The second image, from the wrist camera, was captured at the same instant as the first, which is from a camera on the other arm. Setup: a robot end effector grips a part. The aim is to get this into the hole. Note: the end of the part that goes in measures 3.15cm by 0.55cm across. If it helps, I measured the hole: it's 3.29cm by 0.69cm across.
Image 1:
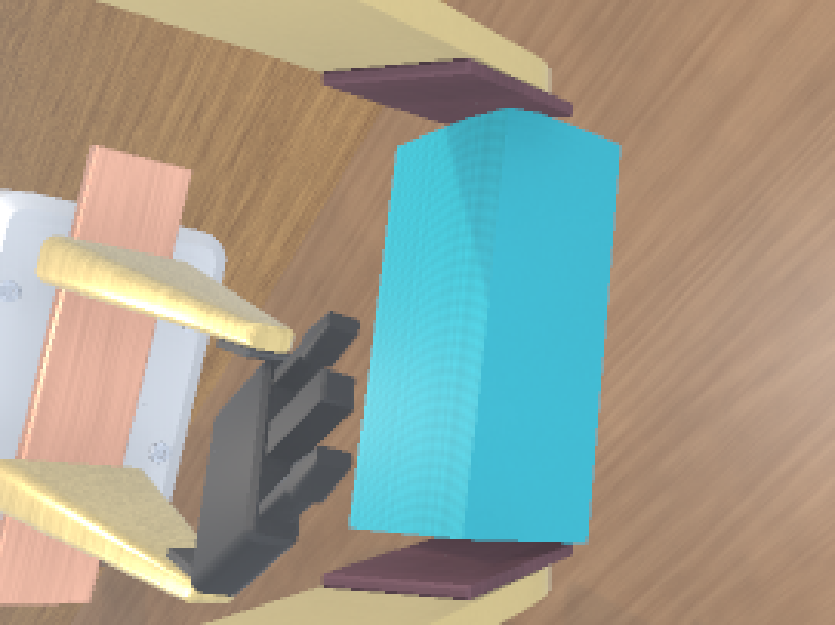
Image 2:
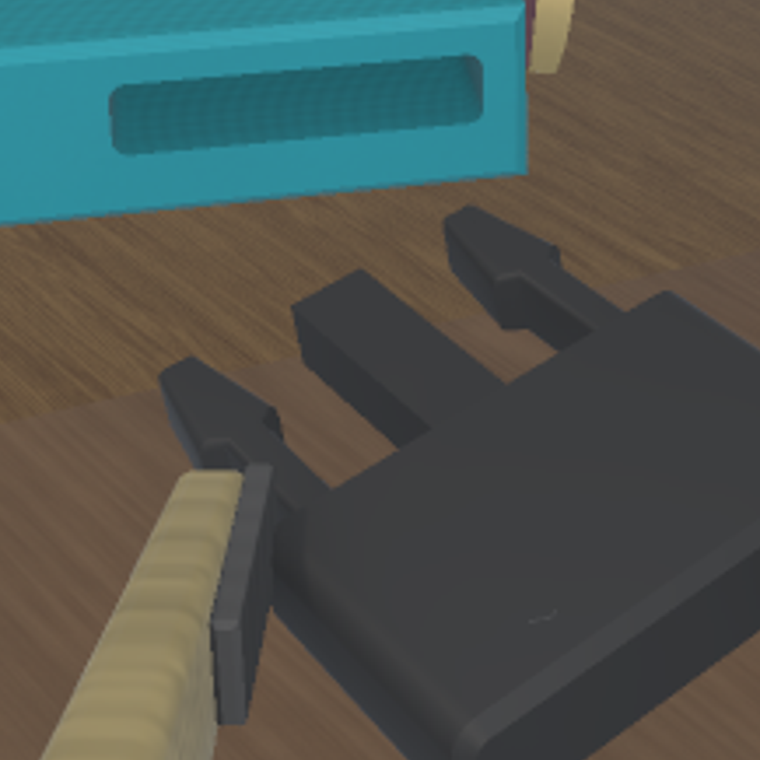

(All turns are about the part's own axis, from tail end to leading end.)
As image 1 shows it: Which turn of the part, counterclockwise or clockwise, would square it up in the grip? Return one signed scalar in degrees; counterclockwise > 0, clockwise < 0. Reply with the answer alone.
8.5
